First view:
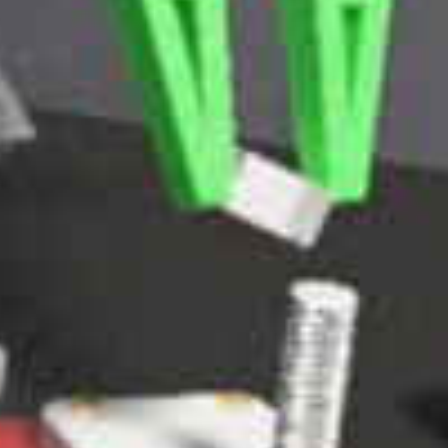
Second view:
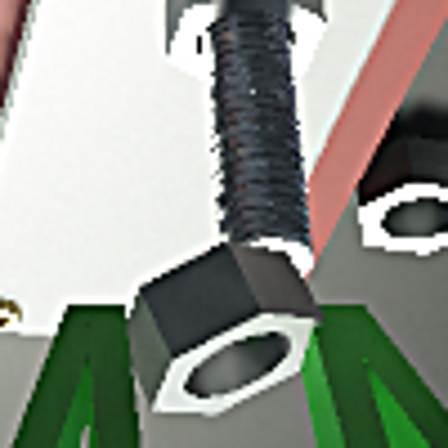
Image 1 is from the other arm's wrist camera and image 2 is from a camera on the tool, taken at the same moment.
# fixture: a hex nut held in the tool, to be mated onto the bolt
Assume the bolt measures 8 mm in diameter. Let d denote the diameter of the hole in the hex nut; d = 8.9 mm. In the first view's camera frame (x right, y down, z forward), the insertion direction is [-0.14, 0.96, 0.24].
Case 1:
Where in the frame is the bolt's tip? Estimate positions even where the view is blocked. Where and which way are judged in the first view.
(324, 292)
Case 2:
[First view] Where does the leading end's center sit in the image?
(254, 220)
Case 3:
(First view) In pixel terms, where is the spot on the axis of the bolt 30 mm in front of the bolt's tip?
(359, 46)
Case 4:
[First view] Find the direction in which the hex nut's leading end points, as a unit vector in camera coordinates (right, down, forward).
[-0.43, 0.90, 0.04]
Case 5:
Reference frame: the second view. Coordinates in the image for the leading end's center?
(202, 292)
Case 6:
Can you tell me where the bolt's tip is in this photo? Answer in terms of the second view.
(267, 263)
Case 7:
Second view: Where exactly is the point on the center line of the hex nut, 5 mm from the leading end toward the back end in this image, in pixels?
(228, 345)
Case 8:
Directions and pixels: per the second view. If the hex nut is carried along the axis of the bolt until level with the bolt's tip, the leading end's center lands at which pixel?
(196, 215)
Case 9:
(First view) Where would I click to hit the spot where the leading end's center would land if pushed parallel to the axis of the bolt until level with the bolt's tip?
(246, 276)
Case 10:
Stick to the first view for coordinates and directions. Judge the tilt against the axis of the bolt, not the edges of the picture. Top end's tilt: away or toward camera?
away
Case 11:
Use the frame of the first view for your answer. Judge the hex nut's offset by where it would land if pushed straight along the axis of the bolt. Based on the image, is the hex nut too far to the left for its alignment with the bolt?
Yes
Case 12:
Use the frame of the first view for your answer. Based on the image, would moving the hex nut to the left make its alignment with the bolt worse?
Yes
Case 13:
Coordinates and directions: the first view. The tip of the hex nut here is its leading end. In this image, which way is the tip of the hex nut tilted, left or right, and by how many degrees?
Left, 17 degrees
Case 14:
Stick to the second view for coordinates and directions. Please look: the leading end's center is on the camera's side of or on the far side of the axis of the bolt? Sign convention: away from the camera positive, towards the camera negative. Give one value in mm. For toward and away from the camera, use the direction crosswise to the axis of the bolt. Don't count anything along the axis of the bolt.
-8
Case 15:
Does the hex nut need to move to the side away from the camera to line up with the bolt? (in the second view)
Yes
